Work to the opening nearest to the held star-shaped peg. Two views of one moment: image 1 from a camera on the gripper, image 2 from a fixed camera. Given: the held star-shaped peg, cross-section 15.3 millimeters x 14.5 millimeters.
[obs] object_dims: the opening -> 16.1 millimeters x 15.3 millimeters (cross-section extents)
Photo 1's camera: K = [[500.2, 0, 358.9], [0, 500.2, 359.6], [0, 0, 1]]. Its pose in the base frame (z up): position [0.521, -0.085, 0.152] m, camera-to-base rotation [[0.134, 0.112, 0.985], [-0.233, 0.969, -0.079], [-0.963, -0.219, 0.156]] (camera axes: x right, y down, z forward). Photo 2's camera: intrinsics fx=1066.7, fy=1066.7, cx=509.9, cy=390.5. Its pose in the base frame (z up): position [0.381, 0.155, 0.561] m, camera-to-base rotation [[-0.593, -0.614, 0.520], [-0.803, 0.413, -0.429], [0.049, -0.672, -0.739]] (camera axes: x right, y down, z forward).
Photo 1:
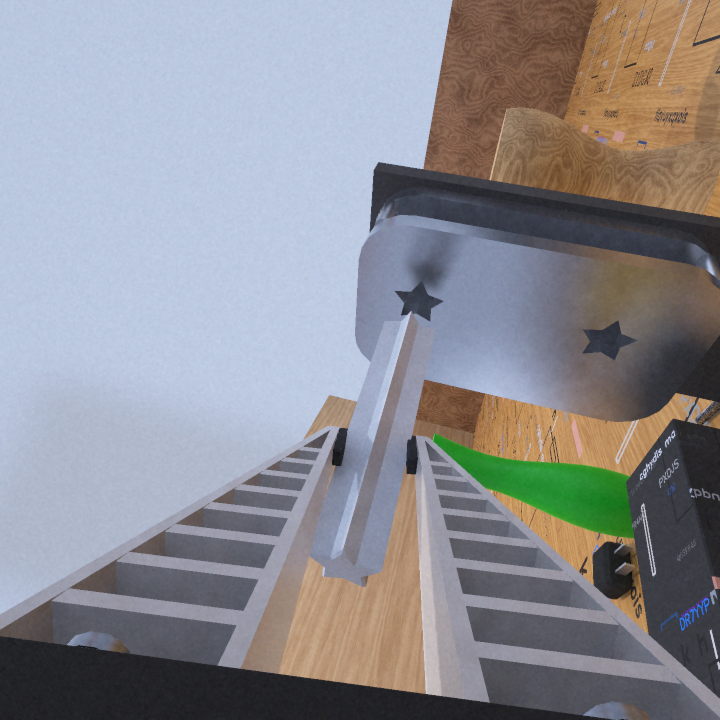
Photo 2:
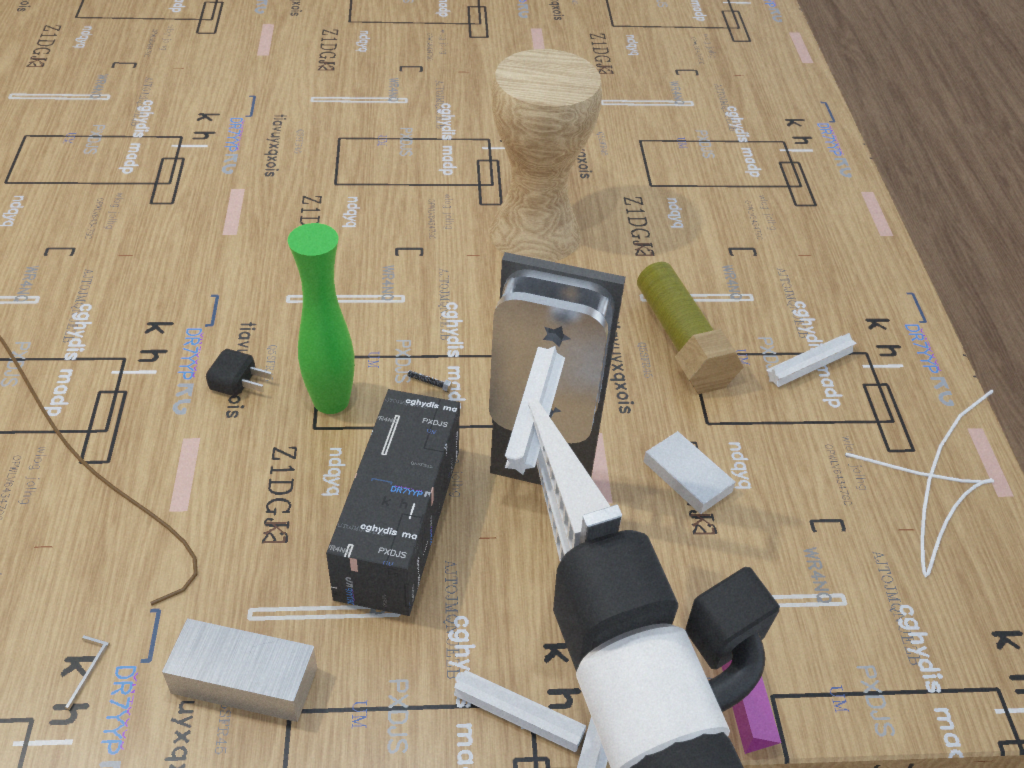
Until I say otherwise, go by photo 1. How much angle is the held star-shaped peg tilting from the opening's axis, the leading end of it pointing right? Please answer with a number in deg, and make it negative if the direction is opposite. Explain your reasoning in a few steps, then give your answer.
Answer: Leading end at [409, 330]
50 mm back along its center line: [371, 466]
If it were straight, that would be at [367, 467]
The difference has a component of 3.8 px right
At about 4.31 px/mm, that's 3.8 / 4.31 = 0.9 mm
Its back end leans asin(0.9 / 50) = 1° that way, so its leading end points left
Answer: -1

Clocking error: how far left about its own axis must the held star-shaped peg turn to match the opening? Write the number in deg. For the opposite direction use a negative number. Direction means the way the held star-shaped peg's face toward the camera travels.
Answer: -2
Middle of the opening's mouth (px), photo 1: [418, 302]
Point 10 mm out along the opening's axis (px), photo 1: [412, 321]
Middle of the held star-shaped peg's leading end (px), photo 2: [550, 354]
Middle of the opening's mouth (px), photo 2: [555, 335]
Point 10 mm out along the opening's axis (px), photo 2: [551, 348]
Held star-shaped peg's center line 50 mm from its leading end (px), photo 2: [529, 426]
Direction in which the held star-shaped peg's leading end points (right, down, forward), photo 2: [0.23, -0.73, 0.65]
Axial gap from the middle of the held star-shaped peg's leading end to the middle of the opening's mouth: 14.5 mm
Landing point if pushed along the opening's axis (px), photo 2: [556, 335]
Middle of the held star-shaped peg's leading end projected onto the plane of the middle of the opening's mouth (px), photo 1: [418, 301]
